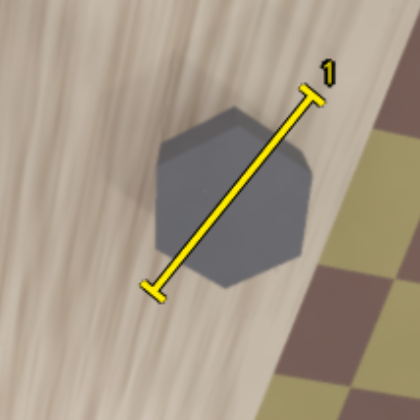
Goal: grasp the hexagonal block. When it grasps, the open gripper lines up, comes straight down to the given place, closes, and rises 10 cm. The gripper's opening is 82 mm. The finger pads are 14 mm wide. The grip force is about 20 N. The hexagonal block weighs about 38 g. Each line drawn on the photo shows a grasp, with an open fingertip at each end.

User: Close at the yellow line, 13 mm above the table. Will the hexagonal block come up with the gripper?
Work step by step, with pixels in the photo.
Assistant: Open fingertips: (153, 291) and (312, 95)
Way in: clear.
The fingers overlap it by 10 mm from their tips.
Width at the pads: 46 mm
Once gripped, the pads press on it head-on.
Weight: about 38 g
Center of mass: (230, 198), 1 mm horizontally from the middle of where it's gripped
The pads can hold that.
Answer: Yes.
